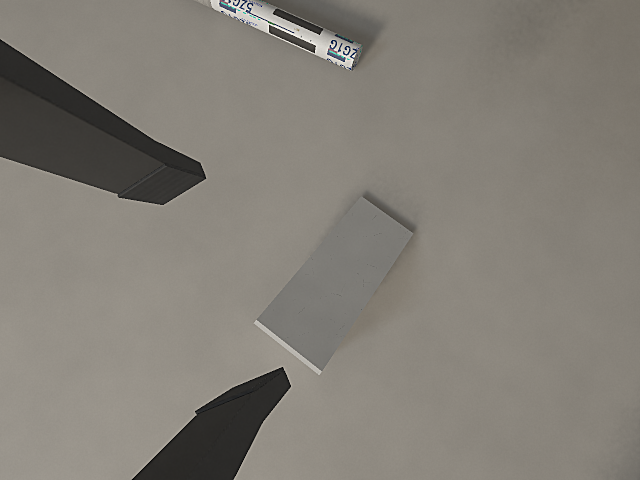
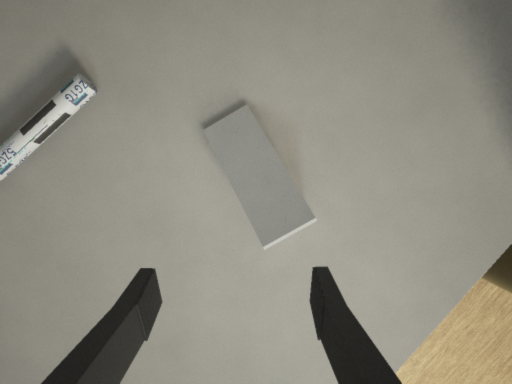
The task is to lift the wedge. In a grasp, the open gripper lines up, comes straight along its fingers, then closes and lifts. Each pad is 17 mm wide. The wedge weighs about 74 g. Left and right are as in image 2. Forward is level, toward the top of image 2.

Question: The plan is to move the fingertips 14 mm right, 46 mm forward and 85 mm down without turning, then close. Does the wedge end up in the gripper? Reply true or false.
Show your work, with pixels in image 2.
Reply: Open fingertips: [222, 166] and [309, 164]
Their height above the table: 26 mm
Way in: clear.
The fingers overlap it by 9 mm from their tips.
They meet a corner or a slope.
That's too steep for friction to hold.
Answer: false

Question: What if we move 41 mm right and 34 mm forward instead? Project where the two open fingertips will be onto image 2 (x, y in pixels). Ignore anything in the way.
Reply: [264, 197] and [422, 196]

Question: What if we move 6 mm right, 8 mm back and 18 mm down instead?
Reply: [187, 286] and [317, 285]
